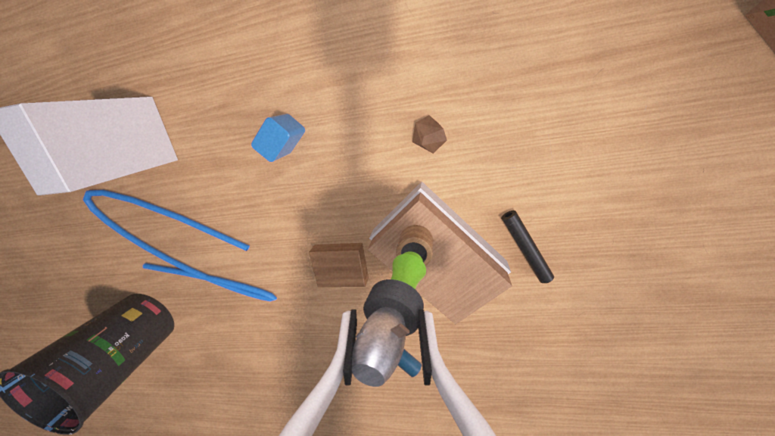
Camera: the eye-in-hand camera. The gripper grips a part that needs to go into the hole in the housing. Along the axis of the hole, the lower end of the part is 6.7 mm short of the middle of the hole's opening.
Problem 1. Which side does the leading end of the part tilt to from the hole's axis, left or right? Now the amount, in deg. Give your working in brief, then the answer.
Leading end at [411, 260]
50 mm back along its center line: [381, 339]
If it were straight, that would be at [399, 331]
The difference has a component of 16.7 px left
At about 2.67 px/mm, that's 16.7 / 2.67 = 6.3 mm
Its tail end leans asin(6.3 / 50) = 7° that way, so its leading end points right
Answer: 7° right

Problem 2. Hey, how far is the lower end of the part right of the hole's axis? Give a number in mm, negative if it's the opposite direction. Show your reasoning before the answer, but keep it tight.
Leading end at [411, 260], hole at [413, 253]
Gap along the axis ≈ 6.7 mm
Pushed straight in, it lands at [413, 253]
Its miss has a component of 0.9 px left
Scale that way ≈ 1.88 px/mm
Offset = 0.9 / 1.88 = 0.5 mm
Answer: -0.5

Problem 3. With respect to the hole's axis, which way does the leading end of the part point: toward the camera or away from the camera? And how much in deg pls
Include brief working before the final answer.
If it were straight, the part would be seen about 32° from end-on
It's seen about 40° from end-on
Its tail end leans 40 - 32 = 8° away from the camera, so its leading end points toward the camera
Answer: 8° toward

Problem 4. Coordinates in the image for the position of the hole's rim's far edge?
[412, 264]

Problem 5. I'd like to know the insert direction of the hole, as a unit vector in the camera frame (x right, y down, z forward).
[0.16, -0.40, 0.90]

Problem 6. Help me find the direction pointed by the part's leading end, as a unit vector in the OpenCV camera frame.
[0.30, -0.49, 0.82]

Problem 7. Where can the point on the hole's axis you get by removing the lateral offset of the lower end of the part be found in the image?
[412, 260]
